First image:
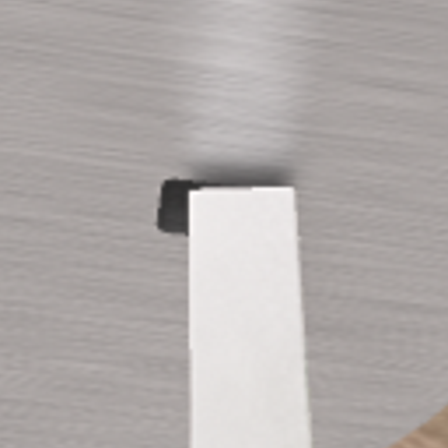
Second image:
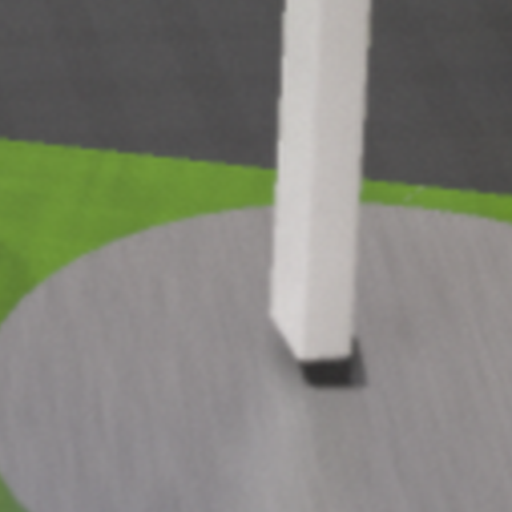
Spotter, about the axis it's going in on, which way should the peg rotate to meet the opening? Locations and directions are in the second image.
Clockwise

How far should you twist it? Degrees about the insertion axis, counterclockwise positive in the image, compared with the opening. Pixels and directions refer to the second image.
-10

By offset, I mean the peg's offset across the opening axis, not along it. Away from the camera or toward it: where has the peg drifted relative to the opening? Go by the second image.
Away from it

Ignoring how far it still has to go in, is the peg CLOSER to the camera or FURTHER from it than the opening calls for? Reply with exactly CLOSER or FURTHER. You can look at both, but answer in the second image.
FURTHER

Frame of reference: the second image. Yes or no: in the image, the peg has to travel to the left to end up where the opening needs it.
No

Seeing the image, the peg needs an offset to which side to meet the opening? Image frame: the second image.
The right
